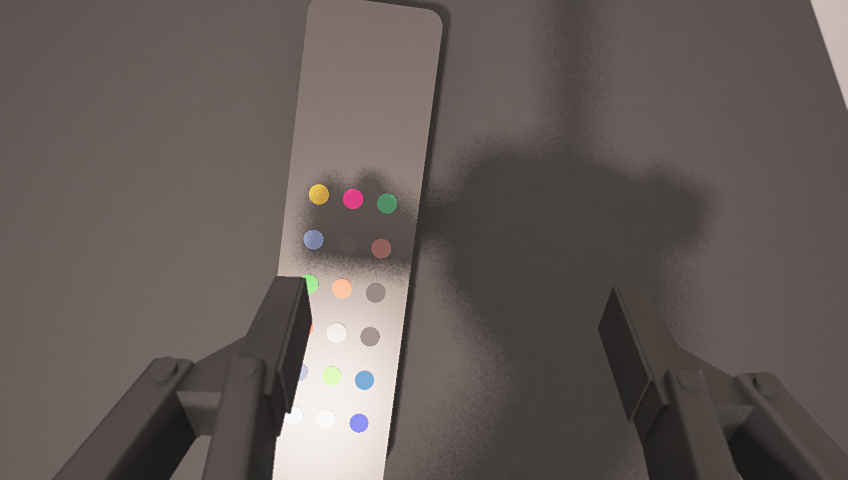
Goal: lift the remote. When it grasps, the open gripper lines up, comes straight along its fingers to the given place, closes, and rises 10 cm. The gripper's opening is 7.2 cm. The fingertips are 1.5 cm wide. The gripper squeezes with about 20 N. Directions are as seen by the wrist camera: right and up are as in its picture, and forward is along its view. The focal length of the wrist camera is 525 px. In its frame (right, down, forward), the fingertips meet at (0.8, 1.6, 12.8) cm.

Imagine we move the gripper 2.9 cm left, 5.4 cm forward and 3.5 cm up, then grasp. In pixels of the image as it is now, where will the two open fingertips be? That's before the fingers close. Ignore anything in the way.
(260, 179) and (469, 185)

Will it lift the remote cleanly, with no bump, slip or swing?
Yes.

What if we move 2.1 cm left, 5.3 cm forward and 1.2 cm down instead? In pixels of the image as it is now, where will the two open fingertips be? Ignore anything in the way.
(282, 315) and (491, 321)

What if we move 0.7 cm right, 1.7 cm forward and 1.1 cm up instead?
(349, 252) and (609, 259)

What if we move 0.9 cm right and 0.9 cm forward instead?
(352, 295) and (628, 303)

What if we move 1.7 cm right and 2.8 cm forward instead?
(386, 289) and (628, 296)

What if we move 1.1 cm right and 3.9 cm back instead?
(323, 326) and (749, 337)

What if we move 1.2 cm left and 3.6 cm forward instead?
(296, 286) and (527, 292)
